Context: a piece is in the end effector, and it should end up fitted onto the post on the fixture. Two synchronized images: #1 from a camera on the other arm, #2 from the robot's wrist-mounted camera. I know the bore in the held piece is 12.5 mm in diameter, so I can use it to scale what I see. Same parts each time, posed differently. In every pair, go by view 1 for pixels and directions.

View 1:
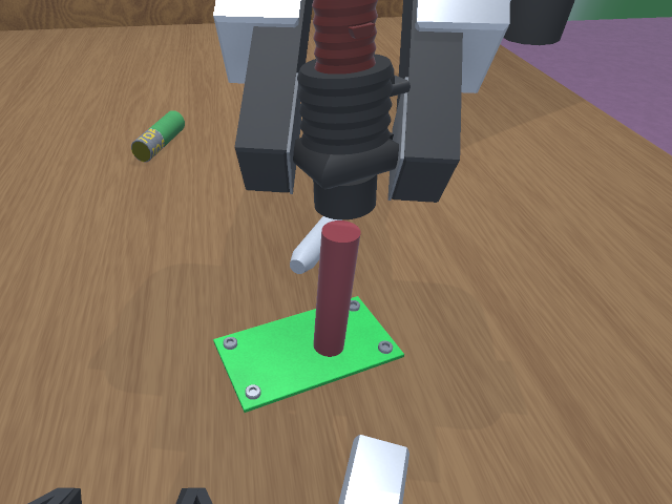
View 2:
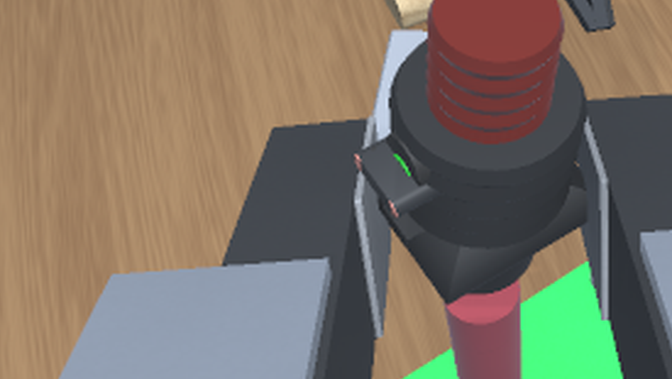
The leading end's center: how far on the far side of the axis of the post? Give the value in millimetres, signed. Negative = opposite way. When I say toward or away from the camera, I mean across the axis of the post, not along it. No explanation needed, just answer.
-2.4

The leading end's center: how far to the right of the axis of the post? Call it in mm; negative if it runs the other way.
0.2

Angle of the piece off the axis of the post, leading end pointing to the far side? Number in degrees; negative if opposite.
-1.8
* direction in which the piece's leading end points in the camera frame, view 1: [0.10, 0.72, 0.69]
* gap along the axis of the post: 10.8 mm

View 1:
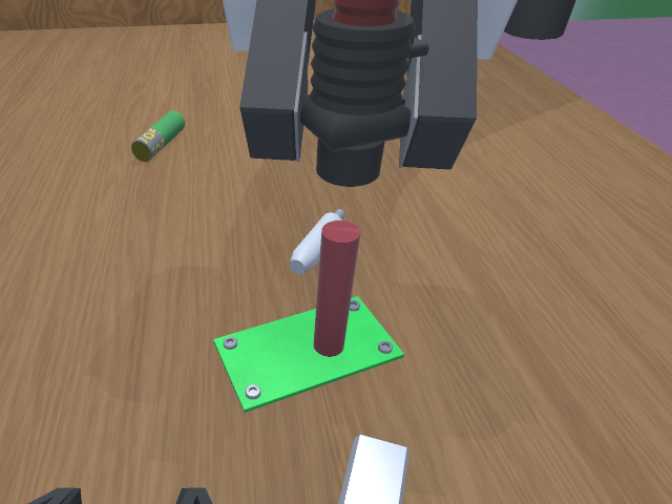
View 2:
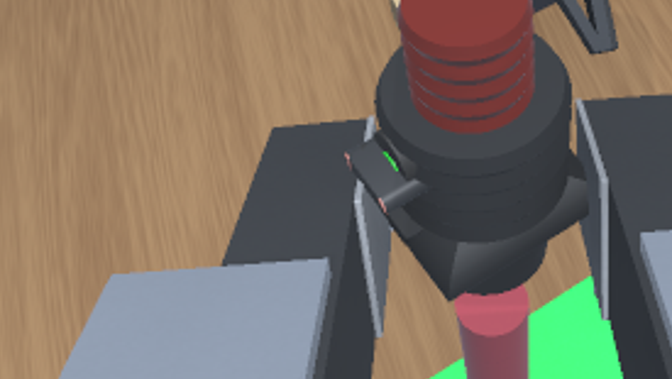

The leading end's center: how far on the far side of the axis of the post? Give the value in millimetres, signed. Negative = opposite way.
0.0

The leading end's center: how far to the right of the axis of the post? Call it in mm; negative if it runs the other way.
0.0

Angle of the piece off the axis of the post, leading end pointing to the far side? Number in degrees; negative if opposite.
0.0
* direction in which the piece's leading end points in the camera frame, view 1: [0.00, 0.69, 0.72]
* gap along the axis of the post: 19.9 mm

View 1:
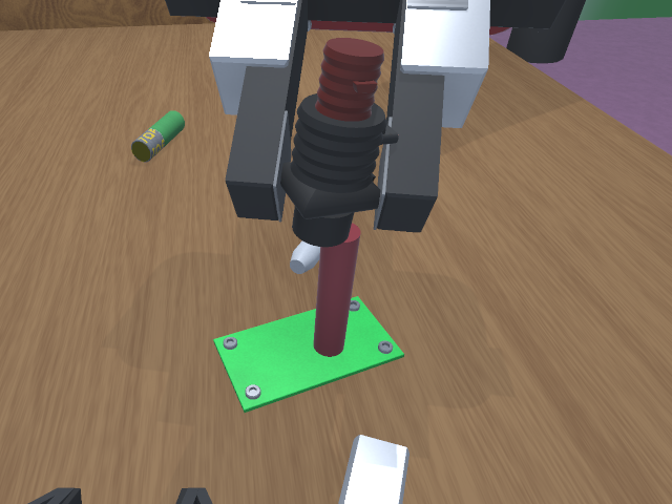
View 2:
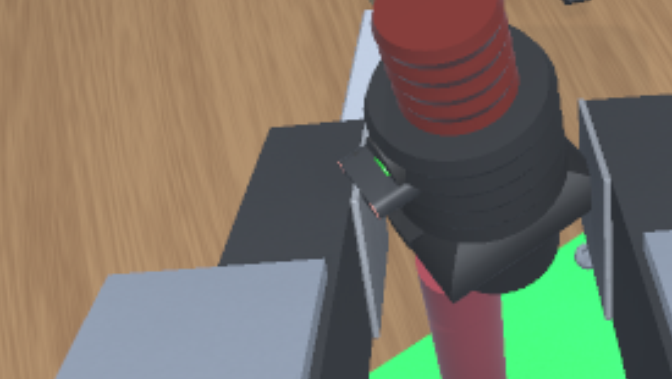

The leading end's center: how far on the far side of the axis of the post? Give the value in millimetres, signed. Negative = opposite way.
-1.7

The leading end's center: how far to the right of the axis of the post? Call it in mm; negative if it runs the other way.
-6.5

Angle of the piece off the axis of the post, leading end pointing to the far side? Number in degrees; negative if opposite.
0.3
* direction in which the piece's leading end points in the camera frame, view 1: [-0.09, 0.67, 0.73]
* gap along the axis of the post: 1.0 mm

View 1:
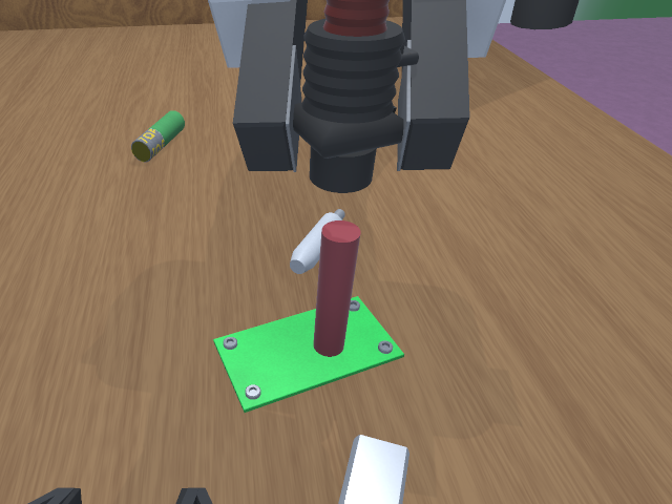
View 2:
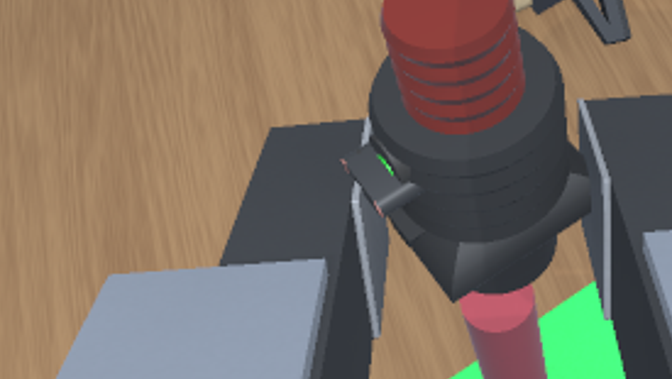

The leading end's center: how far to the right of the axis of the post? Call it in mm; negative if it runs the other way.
-1.8

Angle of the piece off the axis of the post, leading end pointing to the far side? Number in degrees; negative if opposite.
-0.2
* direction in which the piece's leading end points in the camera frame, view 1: [0.01, 0.69, 0.72]
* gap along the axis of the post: 17.9 mm

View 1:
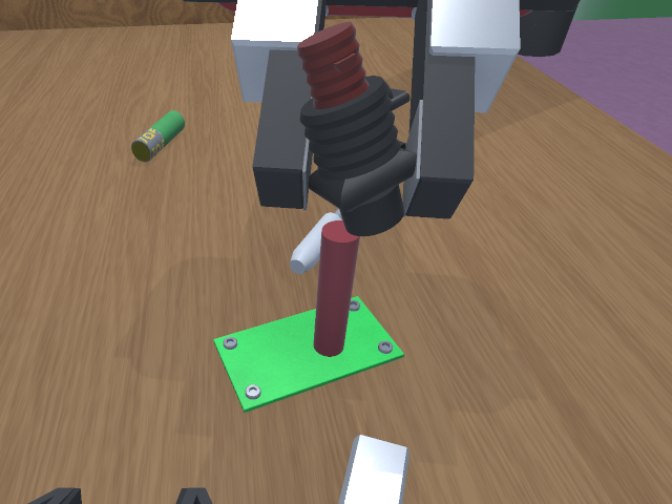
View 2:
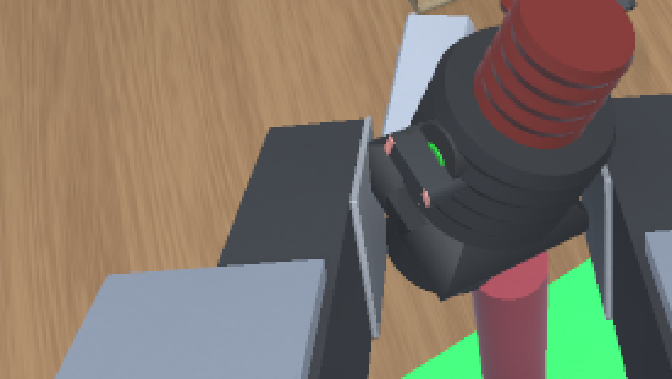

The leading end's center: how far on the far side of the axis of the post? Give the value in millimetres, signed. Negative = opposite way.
-0.8

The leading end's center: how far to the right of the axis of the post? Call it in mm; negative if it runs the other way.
9.6

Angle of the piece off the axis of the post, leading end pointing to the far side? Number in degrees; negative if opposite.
-1.2
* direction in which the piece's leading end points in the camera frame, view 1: [0.36, 0.71, 0.61]
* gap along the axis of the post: 5.9 mm

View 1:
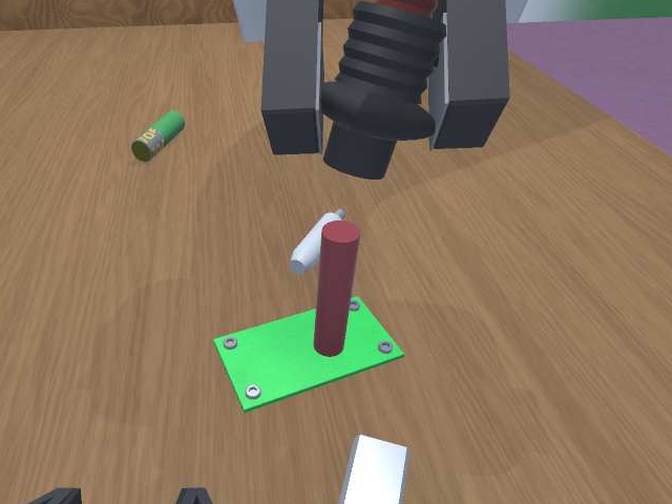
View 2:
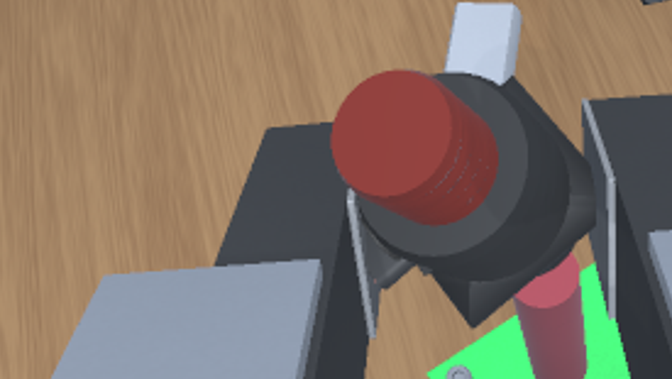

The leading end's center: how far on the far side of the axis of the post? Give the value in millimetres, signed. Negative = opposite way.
-0.2

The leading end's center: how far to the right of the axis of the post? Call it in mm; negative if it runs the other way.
1.5

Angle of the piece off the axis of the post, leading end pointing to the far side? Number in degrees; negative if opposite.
-14.3
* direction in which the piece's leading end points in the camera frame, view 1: [-0.23, 0.81, 0.55]
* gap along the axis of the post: 21.0 mm
